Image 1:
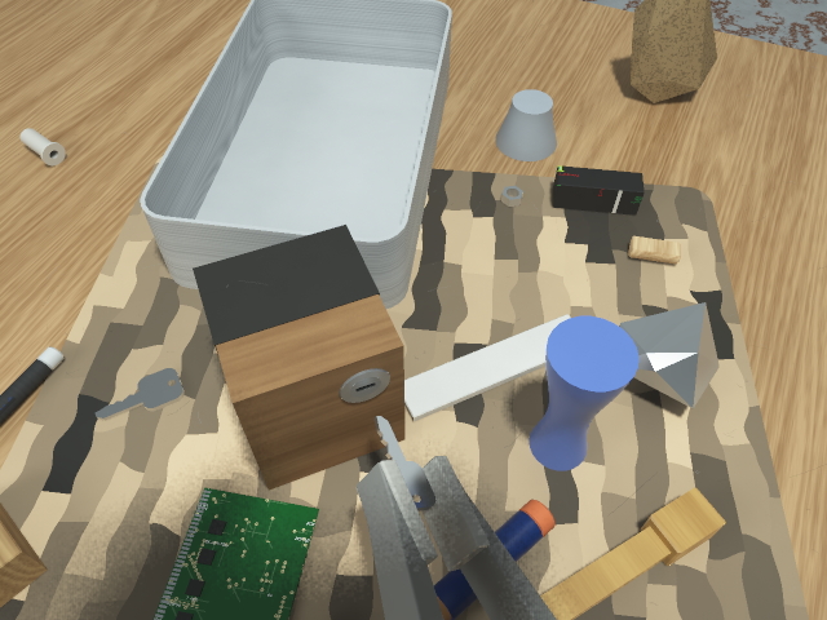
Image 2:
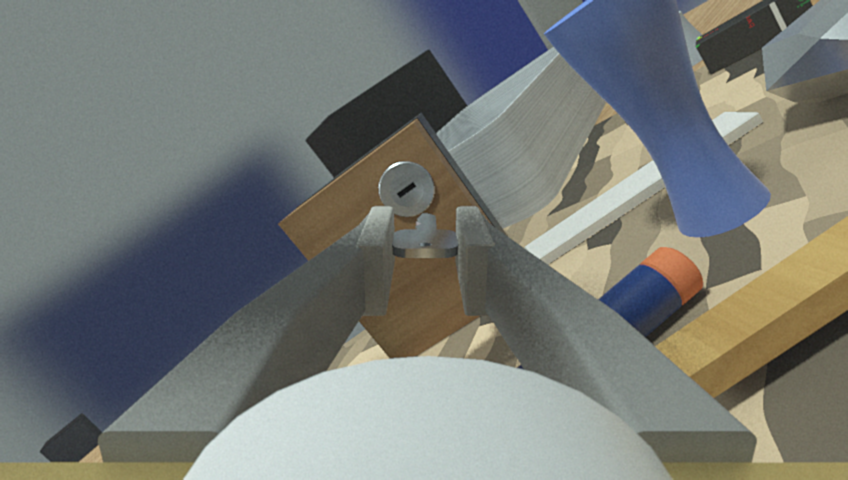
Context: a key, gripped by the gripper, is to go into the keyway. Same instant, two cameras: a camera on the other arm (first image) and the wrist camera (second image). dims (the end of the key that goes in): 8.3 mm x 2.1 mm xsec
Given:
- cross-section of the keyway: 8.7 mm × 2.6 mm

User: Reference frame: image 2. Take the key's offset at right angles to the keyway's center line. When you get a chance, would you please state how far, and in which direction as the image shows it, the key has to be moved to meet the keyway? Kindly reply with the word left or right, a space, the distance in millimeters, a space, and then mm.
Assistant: left 8.0 mm

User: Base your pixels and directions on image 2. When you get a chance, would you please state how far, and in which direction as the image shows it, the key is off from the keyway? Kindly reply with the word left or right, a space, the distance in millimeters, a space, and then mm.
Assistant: right 8.0 mm

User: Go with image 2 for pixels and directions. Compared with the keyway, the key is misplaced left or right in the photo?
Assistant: Right

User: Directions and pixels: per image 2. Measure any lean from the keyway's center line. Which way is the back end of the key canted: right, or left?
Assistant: It's canted right.

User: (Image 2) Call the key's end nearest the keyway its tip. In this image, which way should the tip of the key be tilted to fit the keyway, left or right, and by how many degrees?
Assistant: Right, 2 degrees

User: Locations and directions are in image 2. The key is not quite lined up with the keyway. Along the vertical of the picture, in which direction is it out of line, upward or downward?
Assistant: Downward

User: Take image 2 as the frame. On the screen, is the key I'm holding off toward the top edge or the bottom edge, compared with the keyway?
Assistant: bottom

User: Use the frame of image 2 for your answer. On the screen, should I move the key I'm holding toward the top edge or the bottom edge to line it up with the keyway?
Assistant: top

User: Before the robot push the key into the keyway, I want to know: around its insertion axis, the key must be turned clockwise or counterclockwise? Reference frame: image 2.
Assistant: Counterclockwise

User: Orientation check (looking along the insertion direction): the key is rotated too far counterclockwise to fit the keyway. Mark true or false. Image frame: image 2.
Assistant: False
